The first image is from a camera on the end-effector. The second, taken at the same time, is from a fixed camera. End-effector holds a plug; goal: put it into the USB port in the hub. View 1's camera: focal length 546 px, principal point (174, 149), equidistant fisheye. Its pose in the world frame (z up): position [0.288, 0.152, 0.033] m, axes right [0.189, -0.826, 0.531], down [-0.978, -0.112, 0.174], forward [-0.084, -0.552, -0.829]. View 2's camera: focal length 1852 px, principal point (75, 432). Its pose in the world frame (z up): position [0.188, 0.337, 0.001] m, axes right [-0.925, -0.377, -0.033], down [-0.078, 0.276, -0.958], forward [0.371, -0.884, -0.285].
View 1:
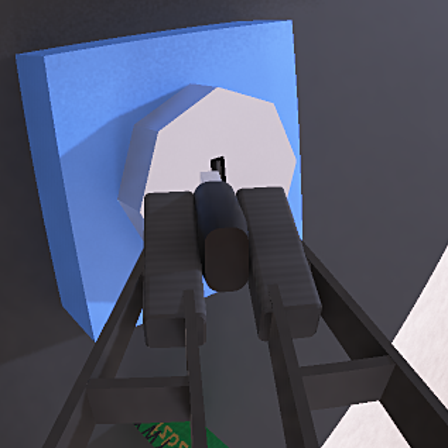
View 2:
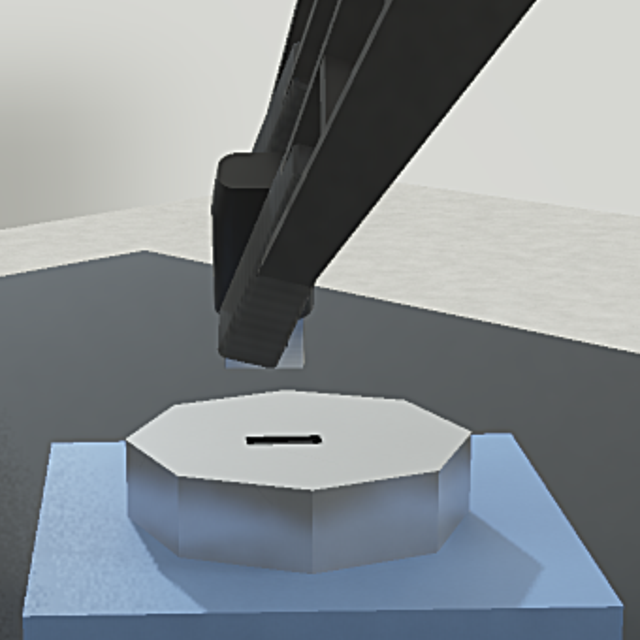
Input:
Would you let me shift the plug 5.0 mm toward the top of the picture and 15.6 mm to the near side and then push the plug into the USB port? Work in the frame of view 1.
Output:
No. That move goes the wrong way. Tilt the plug's rear end 14 degrees toward the top of the picture and 28 degrees to the far side, pivoting on its leading end. Roll it 4 degrees counterclockwise, as seen from its rear end. Move the plug 5.0 mm toward the top of the picture and 15.6 mm to the far side. Then push it straight in.
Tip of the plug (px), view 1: (209, 194)
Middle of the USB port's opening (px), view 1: (218, 178)
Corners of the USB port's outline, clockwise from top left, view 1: (210, 159), (224, 155), (227, 196), (213, 200)
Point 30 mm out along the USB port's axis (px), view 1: (291, 204)
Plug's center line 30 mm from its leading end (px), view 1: (222, 244)
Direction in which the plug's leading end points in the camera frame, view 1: [-0.02, -0.24, 0.97]
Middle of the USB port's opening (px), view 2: (283, 440)
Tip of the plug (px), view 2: (264, 359)
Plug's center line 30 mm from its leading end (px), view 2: (263, 209)
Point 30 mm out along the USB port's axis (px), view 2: (283, 260)
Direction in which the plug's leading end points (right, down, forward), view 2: [0.08, 0.68, 0.73]
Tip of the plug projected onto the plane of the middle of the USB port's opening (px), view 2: (264, 469)
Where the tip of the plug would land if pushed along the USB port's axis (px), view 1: (170, 178)
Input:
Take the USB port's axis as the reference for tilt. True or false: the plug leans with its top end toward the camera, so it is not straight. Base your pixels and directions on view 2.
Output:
True
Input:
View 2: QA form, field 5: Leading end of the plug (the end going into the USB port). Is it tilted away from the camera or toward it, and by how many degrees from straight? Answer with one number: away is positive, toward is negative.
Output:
31°
